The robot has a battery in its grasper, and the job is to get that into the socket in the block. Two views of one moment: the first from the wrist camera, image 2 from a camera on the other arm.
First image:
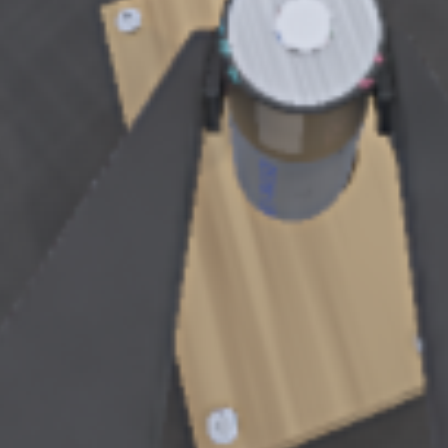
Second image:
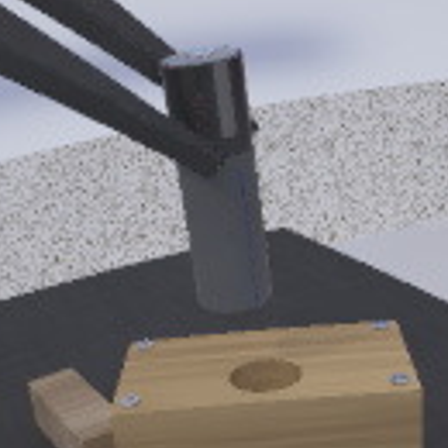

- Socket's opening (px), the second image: [265, 375]
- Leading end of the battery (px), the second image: [235, 296]
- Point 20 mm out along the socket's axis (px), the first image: [295, 124]
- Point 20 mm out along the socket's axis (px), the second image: [259, 312]
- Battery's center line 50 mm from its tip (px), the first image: [299, 74]
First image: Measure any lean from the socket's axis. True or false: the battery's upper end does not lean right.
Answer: false
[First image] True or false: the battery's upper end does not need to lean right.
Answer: true
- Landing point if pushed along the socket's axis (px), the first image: [304, 185]
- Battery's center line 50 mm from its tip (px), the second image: [211, 129]
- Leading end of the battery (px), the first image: [292, 157]
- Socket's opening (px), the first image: [304, 149]
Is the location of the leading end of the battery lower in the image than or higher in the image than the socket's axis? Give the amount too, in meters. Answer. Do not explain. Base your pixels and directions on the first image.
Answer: Lower, 0.007 m
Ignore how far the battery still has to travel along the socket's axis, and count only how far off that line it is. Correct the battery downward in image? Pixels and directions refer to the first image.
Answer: No
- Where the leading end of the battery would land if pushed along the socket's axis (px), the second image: [243, 373]
